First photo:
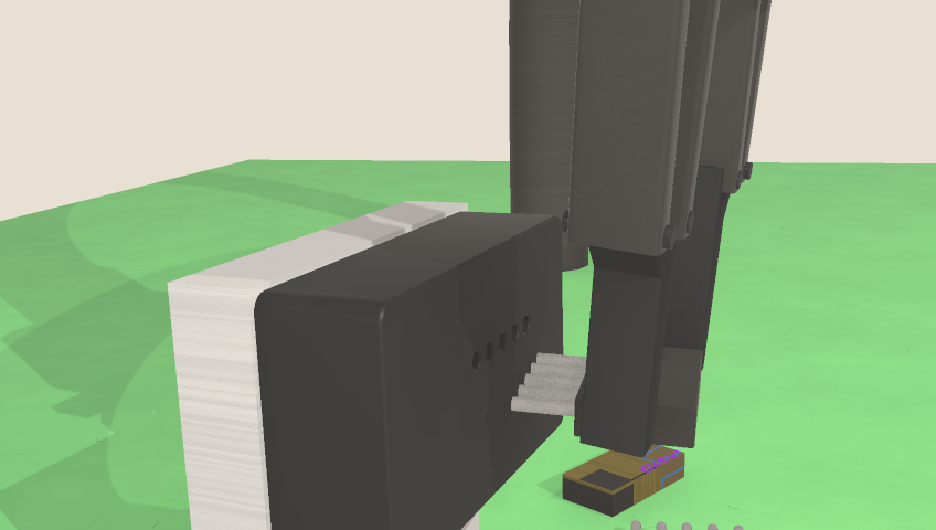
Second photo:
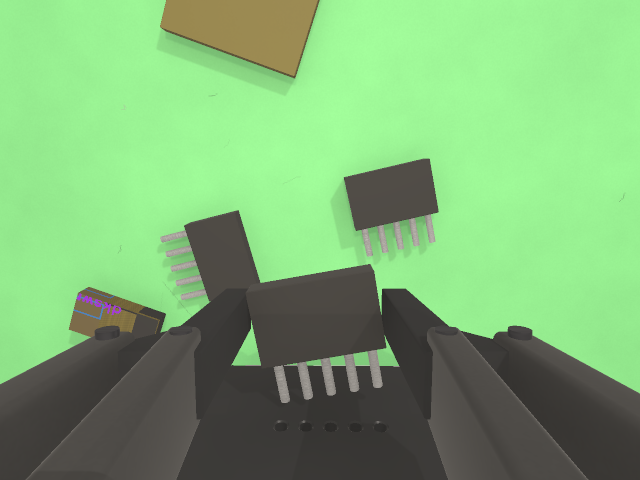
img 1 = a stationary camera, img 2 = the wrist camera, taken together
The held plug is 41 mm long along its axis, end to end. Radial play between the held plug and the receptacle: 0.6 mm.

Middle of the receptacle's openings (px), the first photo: (503, 341)
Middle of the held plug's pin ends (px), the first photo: (525, 379)
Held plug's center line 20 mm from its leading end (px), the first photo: (607, 387)
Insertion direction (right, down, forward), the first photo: [-0.91, -0.06, 0.41]
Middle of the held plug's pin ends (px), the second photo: (331, 393)
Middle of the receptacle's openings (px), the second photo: (330, 426)
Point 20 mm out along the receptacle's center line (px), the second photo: (331, 369)
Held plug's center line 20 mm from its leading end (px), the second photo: (321, 338)
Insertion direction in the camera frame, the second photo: [0.00, 0.98, 0.21]
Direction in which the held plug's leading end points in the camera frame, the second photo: [0.18, 0.97, 0.16]
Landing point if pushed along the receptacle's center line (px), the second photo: (331, 408)
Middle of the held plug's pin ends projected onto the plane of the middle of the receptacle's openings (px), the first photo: (503, 377)
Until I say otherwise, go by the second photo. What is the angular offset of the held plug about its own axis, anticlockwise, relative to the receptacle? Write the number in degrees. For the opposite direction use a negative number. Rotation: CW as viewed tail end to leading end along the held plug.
0.8
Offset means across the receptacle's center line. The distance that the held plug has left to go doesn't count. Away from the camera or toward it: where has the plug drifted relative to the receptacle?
Away from it
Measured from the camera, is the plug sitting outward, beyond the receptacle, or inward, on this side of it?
Outward
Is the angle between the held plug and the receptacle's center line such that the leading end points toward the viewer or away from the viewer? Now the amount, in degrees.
2.4 degrees toward
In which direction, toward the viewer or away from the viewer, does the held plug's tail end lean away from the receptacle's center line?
Away
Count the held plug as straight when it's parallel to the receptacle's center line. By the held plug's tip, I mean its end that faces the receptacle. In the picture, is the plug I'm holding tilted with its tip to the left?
No
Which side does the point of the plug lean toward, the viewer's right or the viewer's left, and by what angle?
The viewer's right, 10.2°
